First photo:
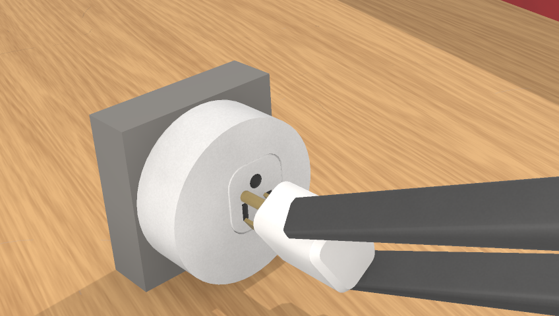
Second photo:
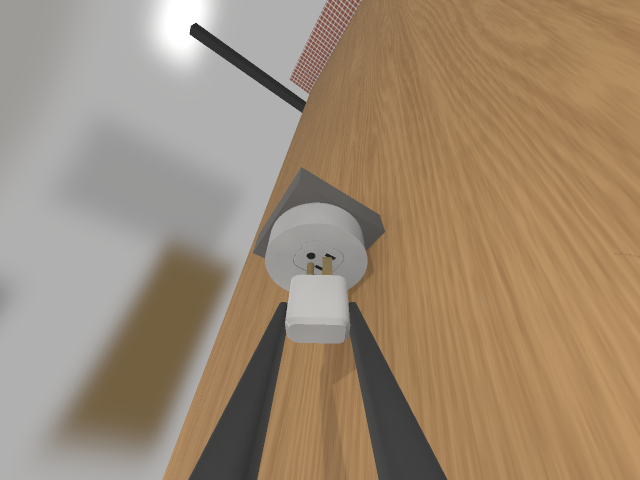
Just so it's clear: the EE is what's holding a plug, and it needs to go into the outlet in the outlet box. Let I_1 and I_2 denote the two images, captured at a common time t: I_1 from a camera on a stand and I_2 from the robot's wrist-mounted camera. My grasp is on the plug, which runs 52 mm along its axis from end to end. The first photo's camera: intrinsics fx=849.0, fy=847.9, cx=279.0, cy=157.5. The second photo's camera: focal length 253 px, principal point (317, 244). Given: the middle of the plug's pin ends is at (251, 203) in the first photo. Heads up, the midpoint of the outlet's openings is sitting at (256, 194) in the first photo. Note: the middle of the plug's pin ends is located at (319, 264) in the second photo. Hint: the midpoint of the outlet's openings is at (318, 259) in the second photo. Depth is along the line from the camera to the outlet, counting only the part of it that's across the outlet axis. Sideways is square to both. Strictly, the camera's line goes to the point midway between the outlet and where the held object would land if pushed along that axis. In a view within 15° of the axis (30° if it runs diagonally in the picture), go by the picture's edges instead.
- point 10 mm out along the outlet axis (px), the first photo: (273, 203)
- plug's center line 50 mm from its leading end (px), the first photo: (343, 251)
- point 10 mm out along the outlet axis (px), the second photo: (318, 270)
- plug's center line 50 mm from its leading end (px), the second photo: (317, 330)
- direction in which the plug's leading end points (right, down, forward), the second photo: [0.03, -0.63, 0.77]
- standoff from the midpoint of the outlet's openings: 0.3 mm
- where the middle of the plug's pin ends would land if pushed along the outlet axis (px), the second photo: (319, 264)
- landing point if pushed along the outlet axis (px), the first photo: (251, 203)
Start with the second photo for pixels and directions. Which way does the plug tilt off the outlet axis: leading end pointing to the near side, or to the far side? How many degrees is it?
0°
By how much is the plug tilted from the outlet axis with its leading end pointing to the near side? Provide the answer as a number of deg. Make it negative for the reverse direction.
0
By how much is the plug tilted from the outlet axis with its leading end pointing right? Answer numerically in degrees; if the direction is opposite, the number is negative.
1
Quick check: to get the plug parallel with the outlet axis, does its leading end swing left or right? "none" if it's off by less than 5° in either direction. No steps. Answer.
none
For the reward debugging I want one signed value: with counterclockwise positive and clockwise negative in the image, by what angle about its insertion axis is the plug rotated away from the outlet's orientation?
33°
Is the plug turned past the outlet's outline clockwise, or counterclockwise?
counterclockwise
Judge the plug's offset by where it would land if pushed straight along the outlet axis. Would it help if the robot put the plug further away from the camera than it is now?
No
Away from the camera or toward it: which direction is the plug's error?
Away from the camera.
